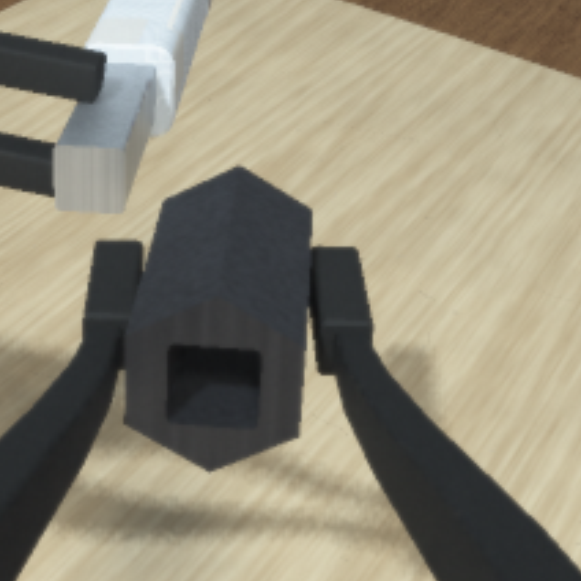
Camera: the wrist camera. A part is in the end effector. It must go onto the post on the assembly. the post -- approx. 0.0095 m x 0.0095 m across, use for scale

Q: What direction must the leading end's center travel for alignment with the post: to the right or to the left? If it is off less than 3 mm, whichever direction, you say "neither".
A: left

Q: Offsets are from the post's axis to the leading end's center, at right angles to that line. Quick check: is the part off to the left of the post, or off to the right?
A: It's off to the right.

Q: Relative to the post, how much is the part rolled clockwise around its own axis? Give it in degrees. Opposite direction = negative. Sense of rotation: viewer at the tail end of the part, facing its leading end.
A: 1

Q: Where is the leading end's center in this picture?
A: (236, 243)

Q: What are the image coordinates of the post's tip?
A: (88, 179)

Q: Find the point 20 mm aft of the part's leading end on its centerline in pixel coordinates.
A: (224, 316)

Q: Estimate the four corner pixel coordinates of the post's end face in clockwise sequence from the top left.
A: (53, 144), (124, 148), (124, 214), (54, 210)

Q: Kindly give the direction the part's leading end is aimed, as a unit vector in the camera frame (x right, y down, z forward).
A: [0.08, -0.36, 0.93]

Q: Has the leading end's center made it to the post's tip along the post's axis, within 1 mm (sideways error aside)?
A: no

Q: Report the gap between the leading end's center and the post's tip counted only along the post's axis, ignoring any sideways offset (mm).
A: 8.2

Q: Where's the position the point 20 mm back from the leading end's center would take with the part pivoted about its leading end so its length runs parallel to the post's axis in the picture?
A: (224, 316)

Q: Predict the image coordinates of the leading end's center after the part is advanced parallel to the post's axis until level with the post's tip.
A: (240, 217)
